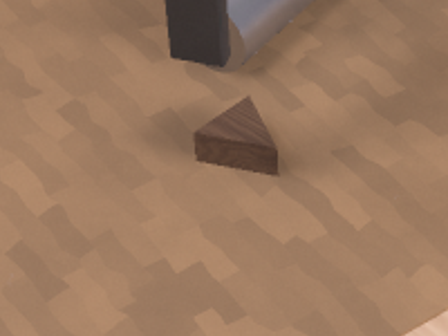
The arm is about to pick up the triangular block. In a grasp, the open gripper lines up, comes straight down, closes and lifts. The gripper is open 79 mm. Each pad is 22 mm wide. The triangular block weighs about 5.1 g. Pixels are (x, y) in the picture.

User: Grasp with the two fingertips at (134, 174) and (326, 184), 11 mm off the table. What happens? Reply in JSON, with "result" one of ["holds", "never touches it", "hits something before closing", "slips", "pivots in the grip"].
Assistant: {"result": "never touches it"}
